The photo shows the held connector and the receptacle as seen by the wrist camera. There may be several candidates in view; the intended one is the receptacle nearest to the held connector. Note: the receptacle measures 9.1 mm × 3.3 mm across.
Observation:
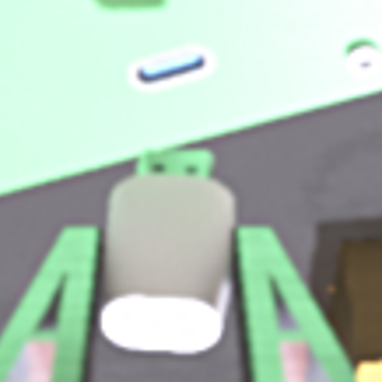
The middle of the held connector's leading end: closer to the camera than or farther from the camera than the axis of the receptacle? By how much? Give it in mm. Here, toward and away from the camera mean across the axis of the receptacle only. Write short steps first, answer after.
Tip at (176, 156), receptacle at (171, 68)
Gap along the axis ≈ 14.3 mm
Pushed straight in, it lands at (179, 72)
Its miss has a component of 3.6 px farther from the camera
Scale that way ≈ 6.31 px/mm
Offset = 3.6 / 6.31 = 0.6 mm
Final answer: Farther, 0.6 mm
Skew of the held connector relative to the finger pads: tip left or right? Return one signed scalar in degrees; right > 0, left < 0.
4
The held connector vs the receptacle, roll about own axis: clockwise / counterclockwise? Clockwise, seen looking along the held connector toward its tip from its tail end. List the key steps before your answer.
Across its tip, its midline runs from (140, 154) to (213, 157)
Matched to the receptacle, that would run from (143, 164) to (210, 148)
So it's rolled about 22° clockwise
Final answer: Clockwise
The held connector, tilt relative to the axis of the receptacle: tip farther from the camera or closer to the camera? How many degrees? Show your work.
Tip at (176, 156)
20 mm back along its center line: (164, 289)
If it were straight, that would be at (173, 290)
The difference has a component of 0.2 px closer to the camera
At about 6.29 px/mm, that's 0.2 / 6.29 = 0.0 mm
Its tail end leans asin(0.0 / 20) = 0° that way
Final answer: 0 deg
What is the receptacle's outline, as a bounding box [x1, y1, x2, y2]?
[134, 51, 207, 84]
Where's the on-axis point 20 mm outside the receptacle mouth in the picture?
(167, 188)
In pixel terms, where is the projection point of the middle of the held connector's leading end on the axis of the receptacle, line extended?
(168, 152)
